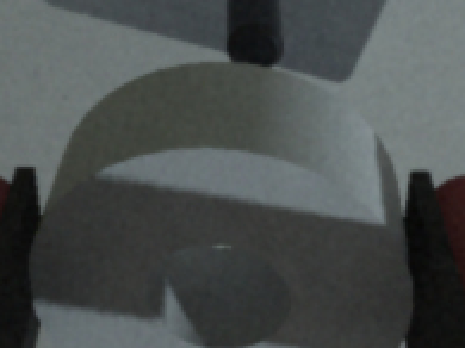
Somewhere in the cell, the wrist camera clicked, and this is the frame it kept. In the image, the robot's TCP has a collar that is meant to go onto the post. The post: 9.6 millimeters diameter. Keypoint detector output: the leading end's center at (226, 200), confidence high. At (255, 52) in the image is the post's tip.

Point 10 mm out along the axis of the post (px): (257, 88)
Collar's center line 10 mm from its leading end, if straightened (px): (226, 258)
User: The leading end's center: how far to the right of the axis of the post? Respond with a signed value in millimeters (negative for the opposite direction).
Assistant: -4.7
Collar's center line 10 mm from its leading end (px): (221, 257)
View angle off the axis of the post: 34 degrees
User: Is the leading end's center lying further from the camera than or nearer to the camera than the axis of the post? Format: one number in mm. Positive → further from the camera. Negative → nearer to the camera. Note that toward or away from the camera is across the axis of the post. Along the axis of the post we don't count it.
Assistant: 1.8
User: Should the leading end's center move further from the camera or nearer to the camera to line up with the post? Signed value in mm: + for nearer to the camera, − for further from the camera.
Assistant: 1.8
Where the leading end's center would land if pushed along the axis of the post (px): (226, 61)
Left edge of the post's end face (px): (233, 52)
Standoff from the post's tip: 32.4 mm
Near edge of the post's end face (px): (255, 33)
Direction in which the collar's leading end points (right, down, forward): [0.09, -0.48, 0.88]
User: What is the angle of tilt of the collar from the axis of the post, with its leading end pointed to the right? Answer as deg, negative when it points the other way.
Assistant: 4
